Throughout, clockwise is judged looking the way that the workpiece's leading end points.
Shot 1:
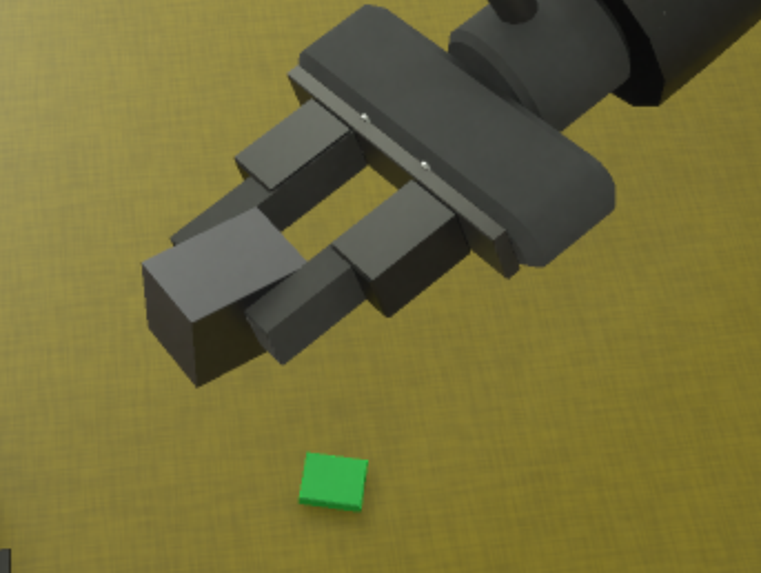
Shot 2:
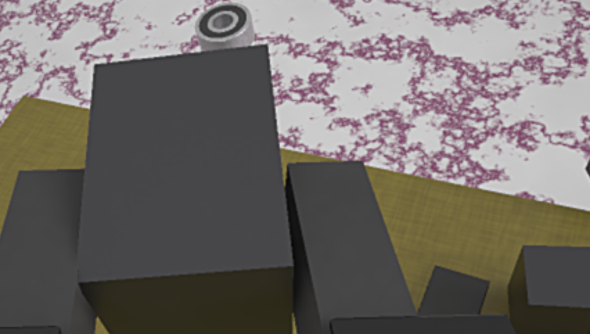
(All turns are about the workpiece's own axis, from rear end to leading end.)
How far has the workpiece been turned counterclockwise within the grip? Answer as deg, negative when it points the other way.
7
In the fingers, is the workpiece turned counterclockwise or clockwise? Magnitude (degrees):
counterclockwise, 7°
